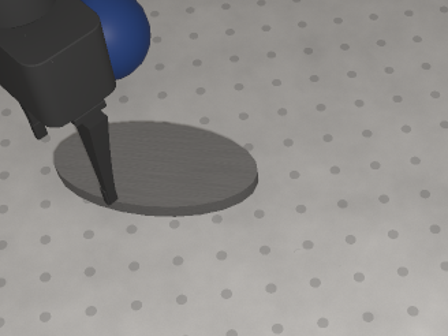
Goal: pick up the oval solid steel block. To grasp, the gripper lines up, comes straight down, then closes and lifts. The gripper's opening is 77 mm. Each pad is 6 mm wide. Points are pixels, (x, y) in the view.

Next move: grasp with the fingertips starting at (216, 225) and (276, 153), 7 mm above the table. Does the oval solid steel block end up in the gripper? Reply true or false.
false
